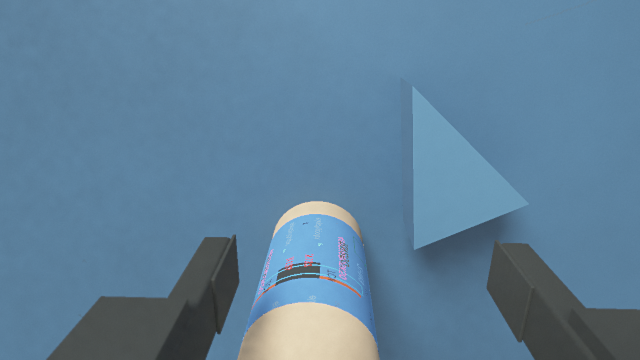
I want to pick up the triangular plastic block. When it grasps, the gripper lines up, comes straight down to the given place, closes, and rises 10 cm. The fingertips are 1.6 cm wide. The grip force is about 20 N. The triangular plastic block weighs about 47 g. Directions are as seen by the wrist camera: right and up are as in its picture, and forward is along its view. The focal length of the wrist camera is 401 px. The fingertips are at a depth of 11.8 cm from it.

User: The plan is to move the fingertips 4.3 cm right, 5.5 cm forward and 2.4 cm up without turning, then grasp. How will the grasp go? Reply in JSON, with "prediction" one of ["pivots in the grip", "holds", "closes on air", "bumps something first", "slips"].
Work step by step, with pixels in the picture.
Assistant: Open fingertips: (362, 179) and (536, 182)
Their height above the table: 2.5 cm
Way in: clear.
The fingers overlap it by 0.5 cm from their tips.
Width at the pads: 4.3 cm
Once gripped, the pads press on it about 20° from head-on.
Weight: about 47 g
Center of mass: (443, 172), 0.5 cm horizontally from the middle of where it's gripped
The pads can hold that.
Answer: {"prediction": "holds"}
